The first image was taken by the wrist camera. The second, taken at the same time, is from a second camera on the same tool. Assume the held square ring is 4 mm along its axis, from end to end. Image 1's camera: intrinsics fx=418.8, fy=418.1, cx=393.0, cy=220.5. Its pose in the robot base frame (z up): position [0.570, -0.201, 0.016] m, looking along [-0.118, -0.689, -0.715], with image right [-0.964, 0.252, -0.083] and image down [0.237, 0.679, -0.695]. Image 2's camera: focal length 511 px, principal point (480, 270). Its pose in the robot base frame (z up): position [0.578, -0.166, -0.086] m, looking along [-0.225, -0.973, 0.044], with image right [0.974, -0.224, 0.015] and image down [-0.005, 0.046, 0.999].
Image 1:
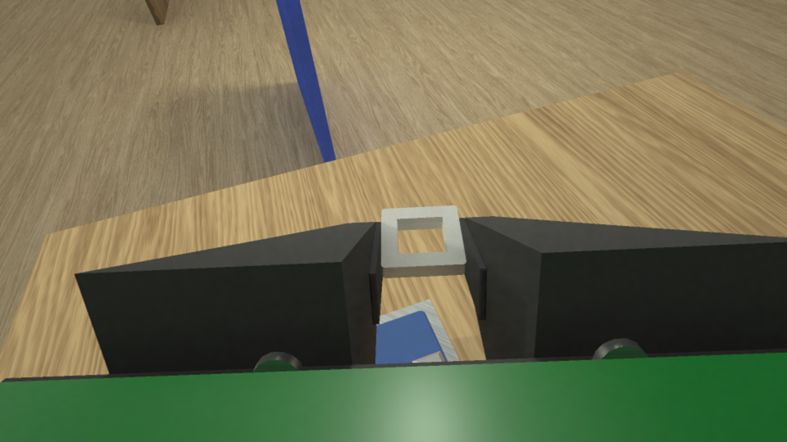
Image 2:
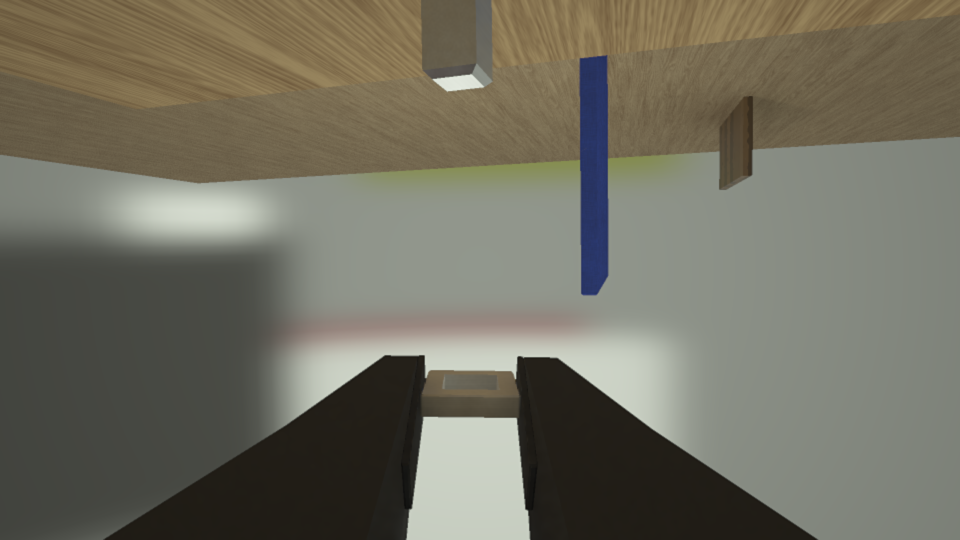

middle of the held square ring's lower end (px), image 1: (421, 246)
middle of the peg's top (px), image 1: (432, 367)
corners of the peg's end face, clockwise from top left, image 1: (417, 361), (438, 353), (447, 374), (425, 382)
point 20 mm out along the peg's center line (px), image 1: (430, 337)
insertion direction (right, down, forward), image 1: [0.08, 0.69, 0.71]
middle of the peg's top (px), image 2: (458, 83)
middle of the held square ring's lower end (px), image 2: (470, 381)
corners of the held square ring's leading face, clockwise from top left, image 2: (428, 369), (513, 370), (521, 396), (419, 394)
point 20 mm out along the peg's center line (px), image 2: (460, 191)
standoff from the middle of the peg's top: 57 mm
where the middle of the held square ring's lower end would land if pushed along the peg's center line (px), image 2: (465, 88)
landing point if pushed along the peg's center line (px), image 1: (427, 358)
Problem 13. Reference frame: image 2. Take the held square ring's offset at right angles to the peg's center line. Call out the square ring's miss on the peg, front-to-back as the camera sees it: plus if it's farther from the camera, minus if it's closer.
+3 mm
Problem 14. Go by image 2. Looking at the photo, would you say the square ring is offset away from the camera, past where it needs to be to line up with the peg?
Yes
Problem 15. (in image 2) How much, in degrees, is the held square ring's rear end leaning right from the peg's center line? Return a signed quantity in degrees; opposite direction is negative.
-2
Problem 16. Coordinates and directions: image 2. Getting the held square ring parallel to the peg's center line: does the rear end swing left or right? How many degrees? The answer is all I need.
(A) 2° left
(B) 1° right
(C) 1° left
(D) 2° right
D
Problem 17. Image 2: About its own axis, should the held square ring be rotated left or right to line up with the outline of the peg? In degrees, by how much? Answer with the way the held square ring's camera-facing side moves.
left, 18°
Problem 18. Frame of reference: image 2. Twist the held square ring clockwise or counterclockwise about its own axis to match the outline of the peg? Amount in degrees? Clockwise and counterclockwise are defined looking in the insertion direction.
counterclockwise, 18°
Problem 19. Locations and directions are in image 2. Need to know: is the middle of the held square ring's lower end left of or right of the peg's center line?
right
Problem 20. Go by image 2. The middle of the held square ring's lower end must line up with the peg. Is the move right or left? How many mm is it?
left, 1 mm
